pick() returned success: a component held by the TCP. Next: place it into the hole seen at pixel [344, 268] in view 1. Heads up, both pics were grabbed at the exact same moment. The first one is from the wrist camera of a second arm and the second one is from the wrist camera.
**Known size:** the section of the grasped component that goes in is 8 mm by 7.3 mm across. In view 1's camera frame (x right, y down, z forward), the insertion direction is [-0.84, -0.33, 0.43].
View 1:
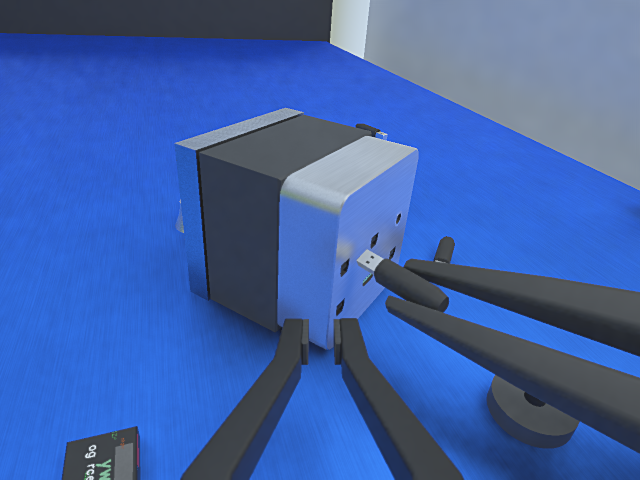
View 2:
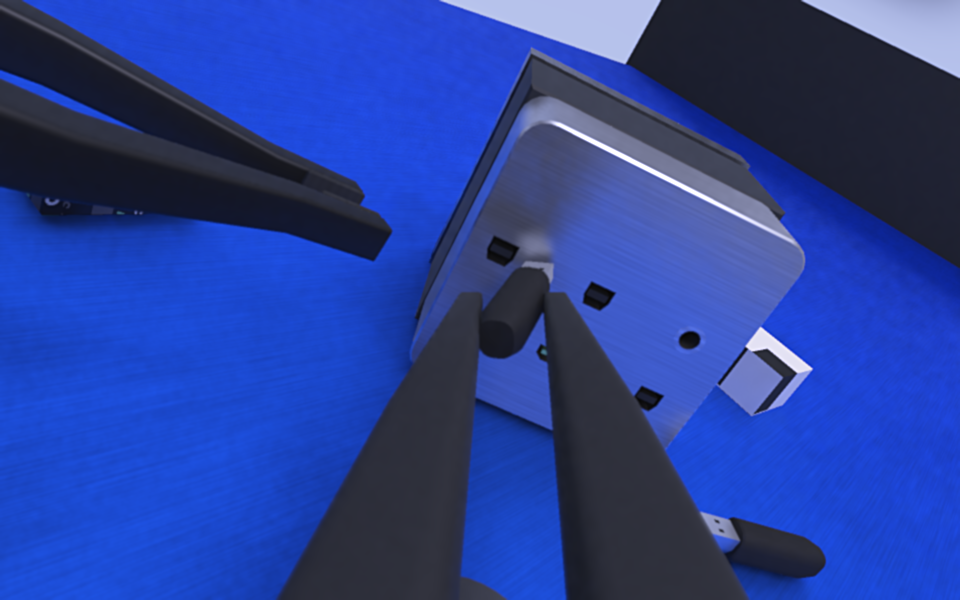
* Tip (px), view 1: [362, 258]
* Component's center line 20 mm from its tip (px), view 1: [394, 277]
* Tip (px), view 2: [539, 274]
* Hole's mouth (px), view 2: [501, 252]
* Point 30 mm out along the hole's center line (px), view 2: [495, 300]
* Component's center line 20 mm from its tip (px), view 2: [523, 298]
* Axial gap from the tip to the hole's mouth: 3.2 mm
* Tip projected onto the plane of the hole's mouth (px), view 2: [539, 269]
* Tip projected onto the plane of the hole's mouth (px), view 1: [356, 256]
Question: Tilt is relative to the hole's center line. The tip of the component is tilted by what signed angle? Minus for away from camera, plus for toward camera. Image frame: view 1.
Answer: -11°
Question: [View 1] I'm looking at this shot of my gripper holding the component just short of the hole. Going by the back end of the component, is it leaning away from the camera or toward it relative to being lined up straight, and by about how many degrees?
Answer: Toward the camera, 11°
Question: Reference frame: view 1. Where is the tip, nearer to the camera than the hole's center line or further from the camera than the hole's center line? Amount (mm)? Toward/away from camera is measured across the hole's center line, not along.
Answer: 9.8 mm further
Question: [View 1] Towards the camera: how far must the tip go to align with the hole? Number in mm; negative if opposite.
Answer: +9.8
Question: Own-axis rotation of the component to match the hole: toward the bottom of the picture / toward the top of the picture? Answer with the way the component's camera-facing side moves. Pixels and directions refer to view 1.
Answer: Up
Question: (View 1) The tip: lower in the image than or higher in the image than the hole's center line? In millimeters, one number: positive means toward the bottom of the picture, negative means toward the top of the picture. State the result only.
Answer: -7.4
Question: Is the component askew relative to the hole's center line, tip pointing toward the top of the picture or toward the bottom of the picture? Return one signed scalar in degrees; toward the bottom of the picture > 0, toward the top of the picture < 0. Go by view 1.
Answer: -8
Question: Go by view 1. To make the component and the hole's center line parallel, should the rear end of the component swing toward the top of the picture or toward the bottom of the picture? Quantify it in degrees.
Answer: 8° up
